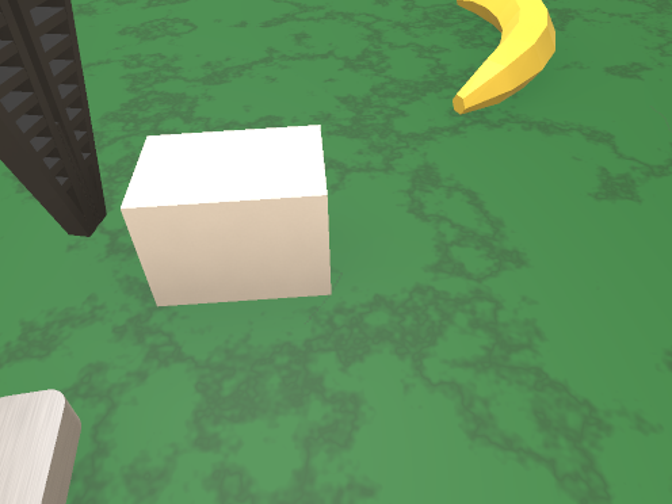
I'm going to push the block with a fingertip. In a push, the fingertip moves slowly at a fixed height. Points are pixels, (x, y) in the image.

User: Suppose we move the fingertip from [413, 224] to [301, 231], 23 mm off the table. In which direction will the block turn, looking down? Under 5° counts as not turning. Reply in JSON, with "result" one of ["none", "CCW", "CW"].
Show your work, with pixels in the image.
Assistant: In the image, it goes mostly left.
The center of mass is at [239, 215]. Projected to the push's height, it's at [238, 209].
The push's line passes below the center of mass.
Pushing left, below the center of mass, turns it clockwise.
Answer: {"result": "CW"}
